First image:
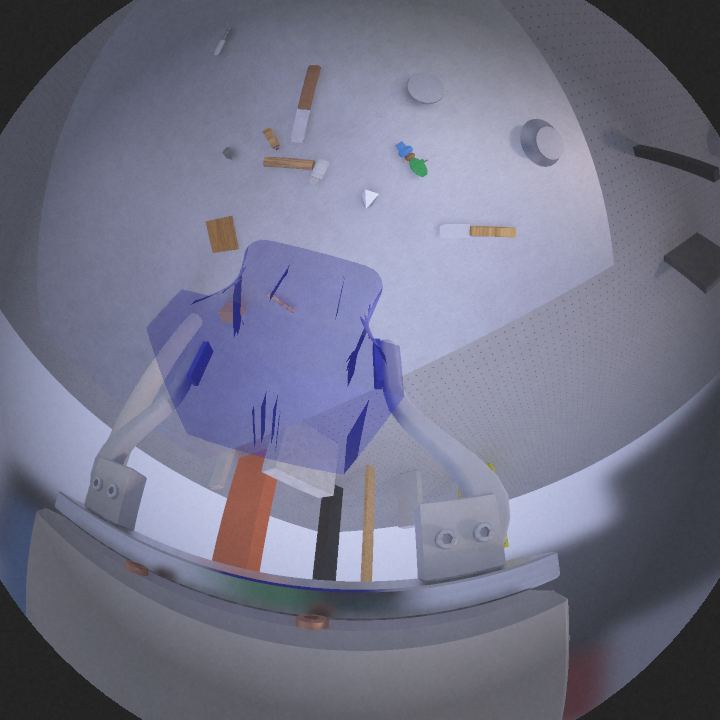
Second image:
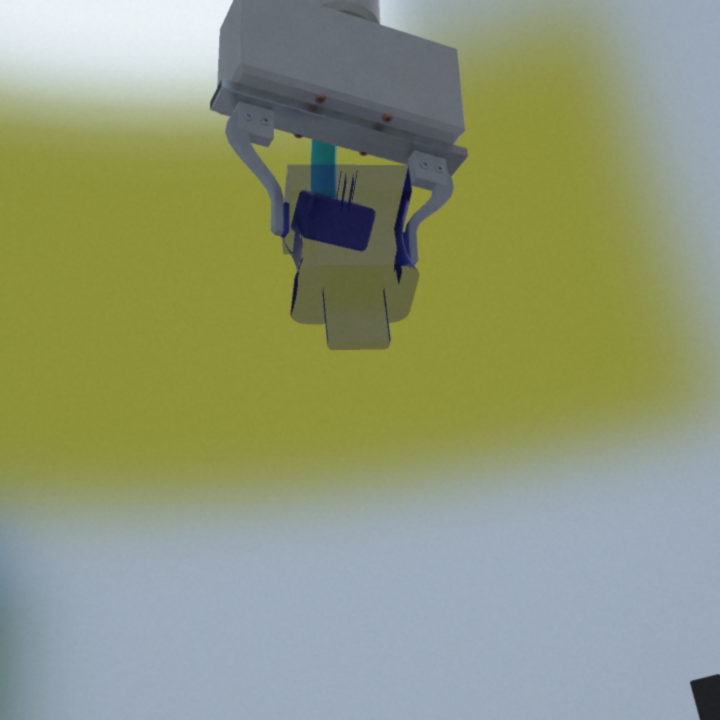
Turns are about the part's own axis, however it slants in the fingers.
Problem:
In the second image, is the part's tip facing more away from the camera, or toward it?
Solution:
toward

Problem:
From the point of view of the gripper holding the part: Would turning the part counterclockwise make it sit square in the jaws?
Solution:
yes
